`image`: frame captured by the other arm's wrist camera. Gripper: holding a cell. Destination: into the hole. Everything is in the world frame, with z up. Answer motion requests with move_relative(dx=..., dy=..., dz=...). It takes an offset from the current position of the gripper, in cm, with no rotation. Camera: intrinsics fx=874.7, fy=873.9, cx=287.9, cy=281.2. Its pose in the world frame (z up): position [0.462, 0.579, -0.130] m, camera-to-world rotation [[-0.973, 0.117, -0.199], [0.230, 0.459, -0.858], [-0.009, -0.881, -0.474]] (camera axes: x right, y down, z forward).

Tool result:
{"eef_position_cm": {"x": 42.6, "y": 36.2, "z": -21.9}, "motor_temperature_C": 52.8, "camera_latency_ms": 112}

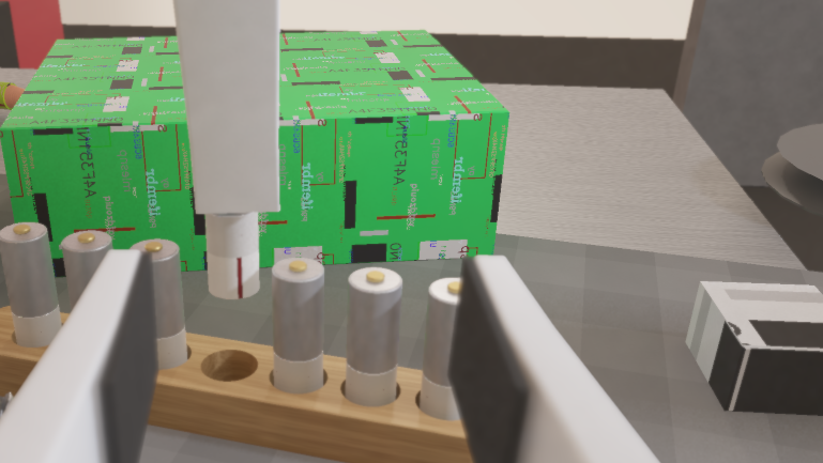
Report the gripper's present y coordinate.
36.2 cm
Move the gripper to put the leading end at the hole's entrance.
move_relative(dx=0.2, dy=0.0, dz=-2.6)
